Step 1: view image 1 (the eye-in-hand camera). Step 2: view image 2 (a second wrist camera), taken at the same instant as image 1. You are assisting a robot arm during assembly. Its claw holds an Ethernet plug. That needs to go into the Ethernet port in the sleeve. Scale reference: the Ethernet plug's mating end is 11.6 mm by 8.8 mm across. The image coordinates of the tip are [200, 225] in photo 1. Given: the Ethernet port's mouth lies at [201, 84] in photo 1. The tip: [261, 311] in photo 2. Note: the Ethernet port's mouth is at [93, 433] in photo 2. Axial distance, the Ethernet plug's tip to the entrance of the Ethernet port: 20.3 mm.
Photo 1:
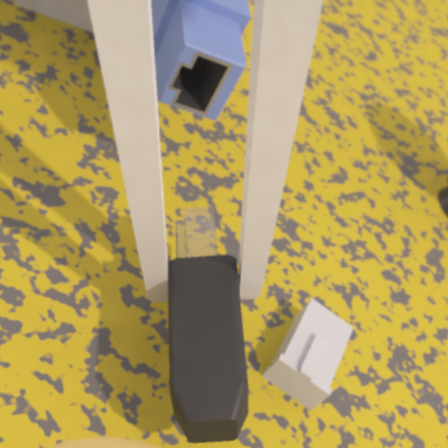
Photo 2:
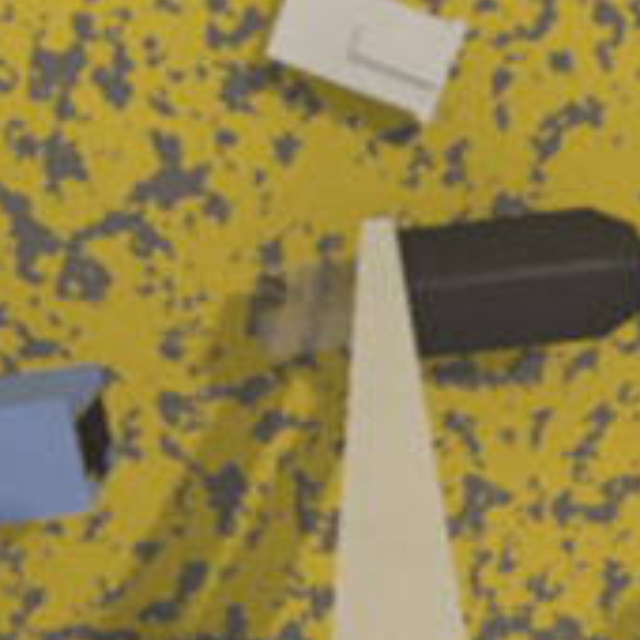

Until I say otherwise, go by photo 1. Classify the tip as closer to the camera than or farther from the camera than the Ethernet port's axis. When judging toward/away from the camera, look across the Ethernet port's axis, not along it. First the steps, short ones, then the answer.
Photo 1: tip at [200, 225], Ethernet port at [201, 84]
Photo 2: tip at [261, 311], Ethernet port at [93, 433]
Let g be the gap along the axis, d the offset away from photo 1's camera, and s the offset to the right in photo 1
s ≈ -3.5 mm
In photo 1 it looks 29.1 mm out along the axis: 0.59 g + 0.81 d + 0.02 s = 29.1
In photo 2 it looks 24.6 mm out along the axis: 0.95 g + 0.22 d - 0.24 s = 24.6
Solving: g = 20.1 mm, d = 21.4 mm
Final answer: Farther

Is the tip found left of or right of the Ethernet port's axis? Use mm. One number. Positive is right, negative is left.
-3.5

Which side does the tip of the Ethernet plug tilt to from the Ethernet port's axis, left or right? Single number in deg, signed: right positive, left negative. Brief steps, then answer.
Tip at [200, 225]
50 mm back along its center line: [211, 420]
If it were straight, that would be at [219, 422]
The difference has a component of 8.1 px left
At about 5.33 px/mm, that's 8.1 / 5.33 = 1.5 mm
Its rear end leans asin(1.5 / 50) = 2° that way, so its tip points right
Final answer: 2

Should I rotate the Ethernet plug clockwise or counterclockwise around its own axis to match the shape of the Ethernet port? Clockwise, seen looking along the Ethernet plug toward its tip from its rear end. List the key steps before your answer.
Across its tip, its midline runs from [181, 226] to [219, 224]
Matched to the Ethernet port, that would run from [182, 220] to [217, 230]
So it's rolled about 28° counterclockwise
Final answer: Clockwise

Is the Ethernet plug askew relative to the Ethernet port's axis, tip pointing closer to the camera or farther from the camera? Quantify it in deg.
1 degree farther
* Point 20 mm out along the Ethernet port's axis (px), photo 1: [208, 148]
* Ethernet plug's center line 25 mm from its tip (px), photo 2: [440, 290]
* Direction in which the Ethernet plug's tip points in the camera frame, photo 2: [-0.99, 0.12, 0.08]
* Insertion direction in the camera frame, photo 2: [-0.98, 0.15, 0.08]
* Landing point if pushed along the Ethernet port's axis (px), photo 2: [121, 333]
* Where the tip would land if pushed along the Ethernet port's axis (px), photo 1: [194, 163]

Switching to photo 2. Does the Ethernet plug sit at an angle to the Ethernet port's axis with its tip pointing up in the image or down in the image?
Up

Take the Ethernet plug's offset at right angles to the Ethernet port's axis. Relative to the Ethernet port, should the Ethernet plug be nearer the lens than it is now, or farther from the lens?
Nearer
